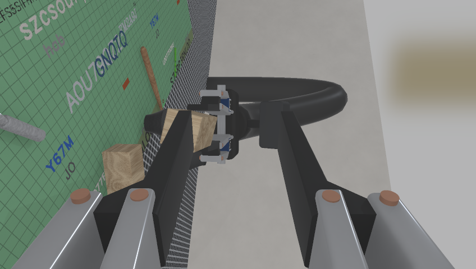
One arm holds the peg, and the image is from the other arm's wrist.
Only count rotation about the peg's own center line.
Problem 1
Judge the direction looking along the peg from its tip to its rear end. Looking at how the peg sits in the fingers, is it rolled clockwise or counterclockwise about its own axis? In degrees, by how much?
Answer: 14.0° clockwise

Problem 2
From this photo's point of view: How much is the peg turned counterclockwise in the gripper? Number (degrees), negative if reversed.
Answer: -14.0

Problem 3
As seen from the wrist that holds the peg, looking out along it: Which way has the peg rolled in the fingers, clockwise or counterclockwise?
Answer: Counterclockwise

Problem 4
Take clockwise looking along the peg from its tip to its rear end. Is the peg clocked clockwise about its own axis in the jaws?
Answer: Yes
